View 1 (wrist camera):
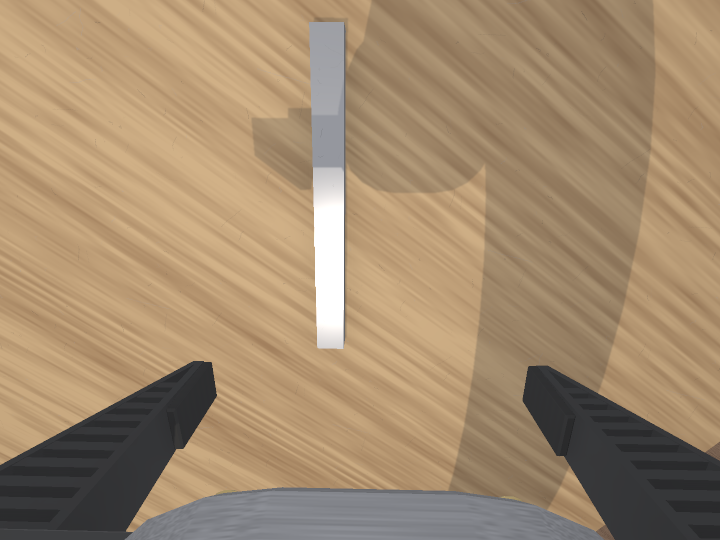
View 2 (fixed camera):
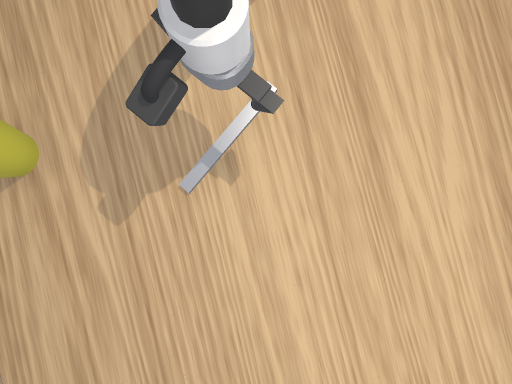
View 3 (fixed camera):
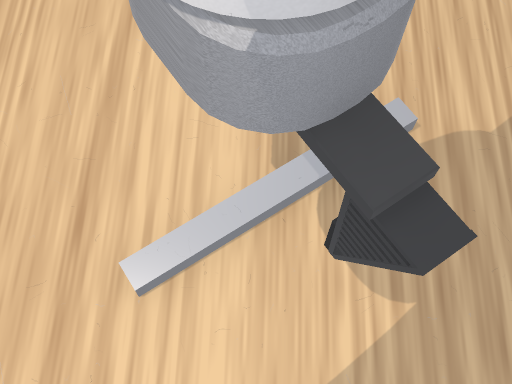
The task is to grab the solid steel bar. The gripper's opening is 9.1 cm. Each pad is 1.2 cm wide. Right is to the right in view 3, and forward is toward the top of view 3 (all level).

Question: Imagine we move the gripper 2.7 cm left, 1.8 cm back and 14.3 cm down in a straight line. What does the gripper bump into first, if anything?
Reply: The table
